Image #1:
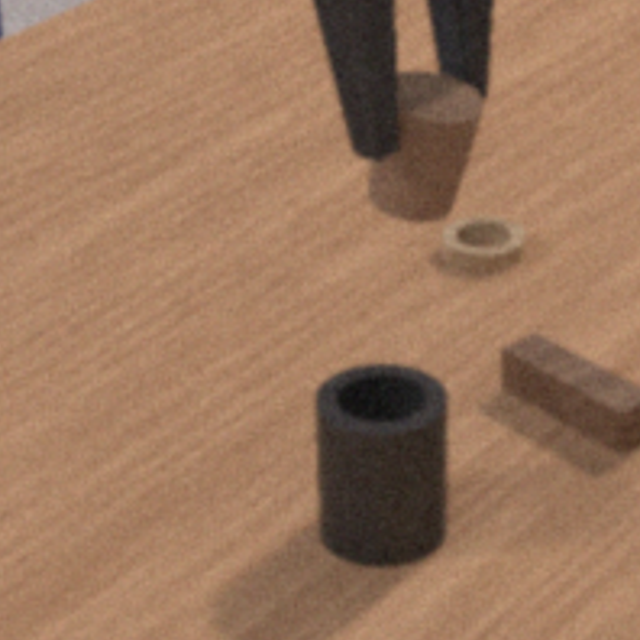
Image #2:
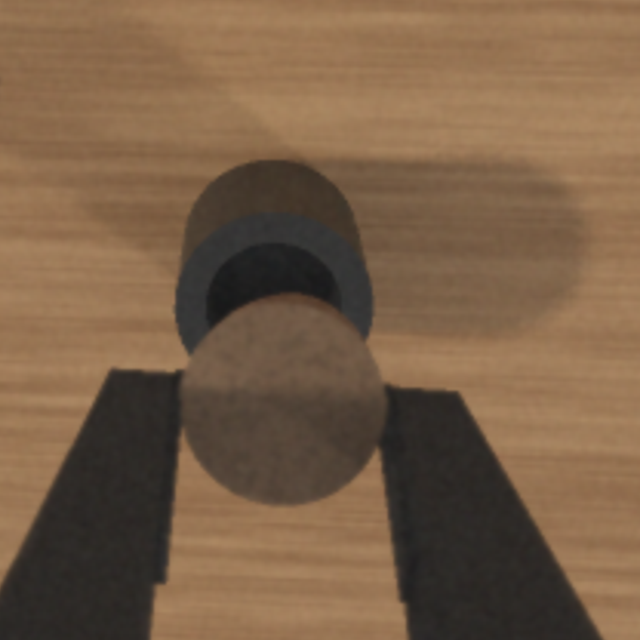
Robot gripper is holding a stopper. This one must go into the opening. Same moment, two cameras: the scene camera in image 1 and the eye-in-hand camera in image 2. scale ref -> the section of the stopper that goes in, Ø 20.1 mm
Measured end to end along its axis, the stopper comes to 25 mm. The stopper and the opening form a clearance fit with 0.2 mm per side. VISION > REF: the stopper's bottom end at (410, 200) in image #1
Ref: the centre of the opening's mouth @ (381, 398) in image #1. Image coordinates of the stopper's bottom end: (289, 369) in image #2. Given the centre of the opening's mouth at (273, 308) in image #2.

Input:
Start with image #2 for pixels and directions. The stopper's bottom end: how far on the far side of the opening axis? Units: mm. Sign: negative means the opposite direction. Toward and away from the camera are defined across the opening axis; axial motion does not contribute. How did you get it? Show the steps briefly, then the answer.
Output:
Image #2: leading end at (289, 369), opening at (273, 308)
Image #1: leading end at (410, 200), opening at (381, 398)
Let g be the gap along the axis, d the offset away from image #2's camera, and s the offset to the right in image #2
s ≈ 1.7 mm
In image #2 it looks 7.3 mm out along the axis: 0.31 g + 0.95 d - 0.01 s = 7.3
In image #1 it looks 41.0 mm out along the axis: 0.85 g + 0.28 d - 0.44 s = 41.0
Solving: g = 52.2 mm, d = -9.3 mm
=> -9.3
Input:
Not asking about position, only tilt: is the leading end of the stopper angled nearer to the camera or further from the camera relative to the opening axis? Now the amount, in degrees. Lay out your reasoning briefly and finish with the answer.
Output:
Leading end at (289, 369)
20 mm back along its center line: (283, 397)
If it were straight, that would be at (294, 433)
The difference has a component of 34.4 px nearer to the camera
At about 8.75 px/mm, that's 34.4 / 8.75 = 3.9 mm
Its back end leans asin(3.9 / 20) = 11° that way, so its leading end points further from the camera
=> Further, 11°
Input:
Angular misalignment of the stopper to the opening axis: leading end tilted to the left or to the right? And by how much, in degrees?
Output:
Right, 3°
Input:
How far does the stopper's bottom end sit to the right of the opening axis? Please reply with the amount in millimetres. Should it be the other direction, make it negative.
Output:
1.7
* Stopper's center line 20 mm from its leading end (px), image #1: (428, 116)
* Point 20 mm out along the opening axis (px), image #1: (379, 319)
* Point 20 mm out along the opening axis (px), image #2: (275, 352)
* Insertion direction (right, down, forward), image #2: [0.09, -0.30, 0.95]
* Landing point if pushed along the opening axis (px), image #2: (281, 249)
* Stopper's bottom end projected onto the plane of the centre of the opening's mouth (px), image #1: (411, 412)
